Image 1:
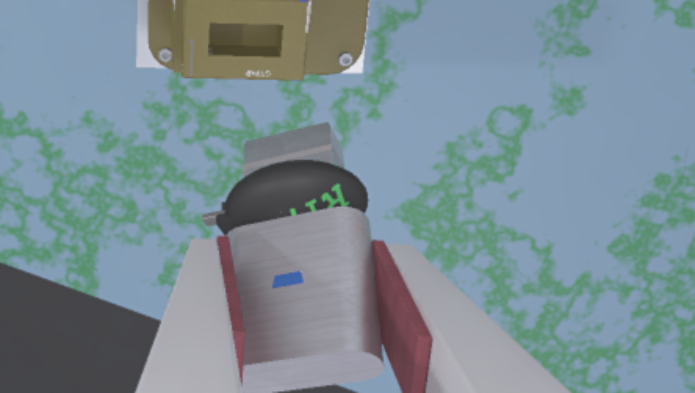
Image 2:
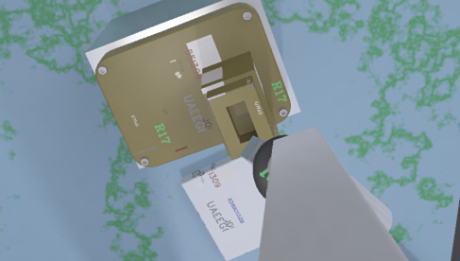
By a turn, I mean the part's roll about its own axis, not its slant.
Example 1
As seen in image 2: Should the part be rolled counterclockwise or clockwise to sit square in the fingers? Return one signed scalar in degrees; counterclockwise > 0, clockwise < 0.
-28

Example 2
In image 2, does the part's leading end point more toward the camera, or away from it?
away

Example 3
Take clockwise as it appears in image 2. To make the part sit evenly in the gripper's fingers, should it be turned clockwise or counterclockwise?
clockwise

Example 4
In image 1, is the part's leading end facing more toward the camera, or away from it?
away

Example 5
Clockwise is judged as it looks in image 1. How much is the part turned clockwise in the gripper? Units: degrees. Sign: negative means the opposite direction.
-28
